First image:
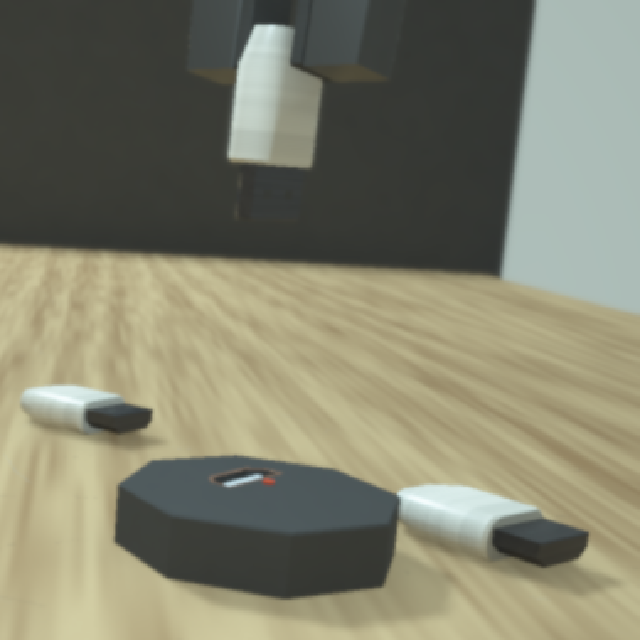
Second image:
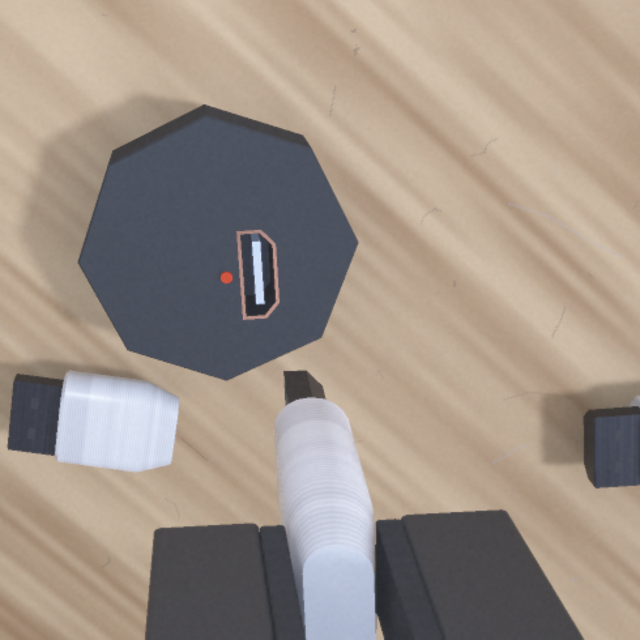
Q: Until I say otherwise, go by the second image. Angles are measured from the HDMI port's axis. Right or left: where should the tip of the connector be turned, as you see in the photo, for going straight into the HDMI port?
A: left
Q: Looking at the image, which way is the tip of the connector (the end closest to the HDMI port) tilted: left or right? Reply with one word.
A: right
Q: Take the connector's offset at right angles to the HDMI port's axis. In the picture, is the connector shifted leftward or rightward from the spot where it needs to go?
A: It's shifted rightward.
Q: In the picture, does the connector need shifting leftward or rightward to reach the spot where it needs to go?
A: It needs shifting leftward.
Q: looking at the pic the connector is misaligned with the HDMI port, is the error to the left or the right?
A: to the right
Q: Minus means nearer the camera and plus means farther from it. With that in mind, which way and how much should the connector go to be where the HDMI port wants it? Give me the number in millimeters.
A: -2.3 mm
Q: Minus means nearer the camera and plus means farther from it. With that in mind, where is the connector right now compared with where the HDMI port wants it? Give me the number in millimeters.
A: +2.3 mm
